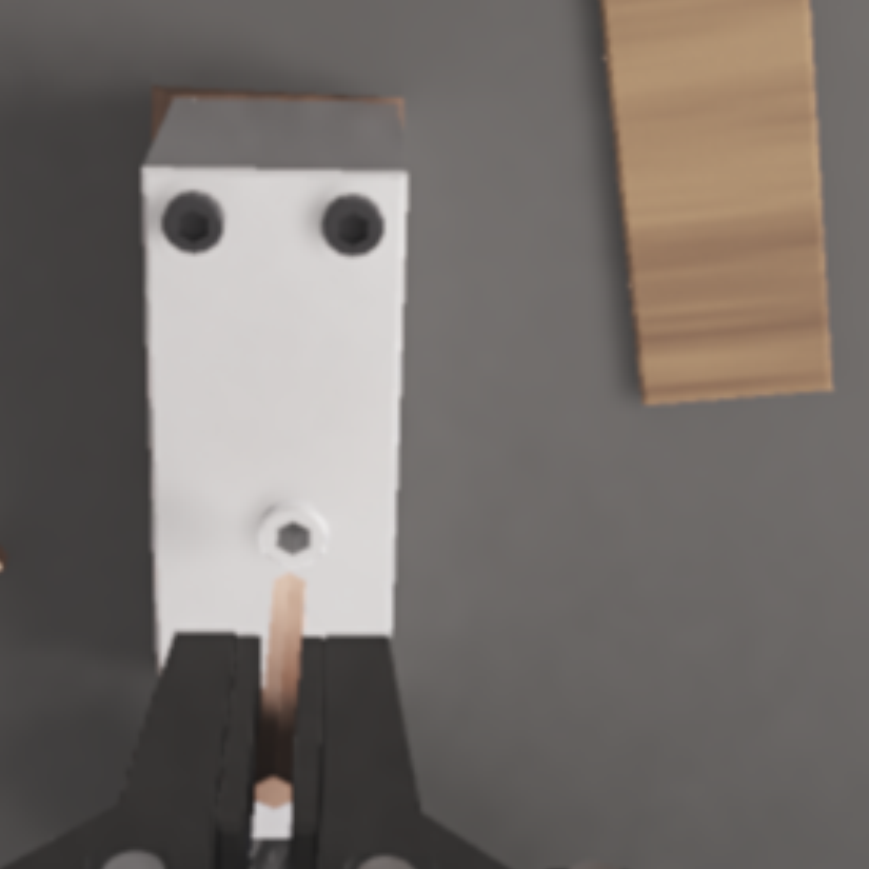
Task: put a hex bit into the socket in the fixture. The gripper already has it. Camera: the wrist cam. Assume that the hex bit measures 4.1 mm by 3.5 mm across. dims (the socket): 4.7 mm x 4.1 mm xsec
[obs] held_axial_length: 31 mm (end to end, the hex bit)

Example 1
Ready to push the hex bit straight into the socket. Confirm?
Yes. It's lined up and straight, so guide it straight in.
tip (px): (289, 586)
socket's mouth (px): (293, 538)
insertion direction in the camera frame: [0.01, -0.33, 0.94]
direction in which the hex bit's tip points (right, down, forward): [0.02, -0.34, 0.94]
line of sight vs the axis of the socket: 32 degrees
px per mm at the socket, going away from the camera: 7.6
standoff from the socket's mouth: 9.0 mm
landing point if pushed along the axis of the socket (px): (293, 540)
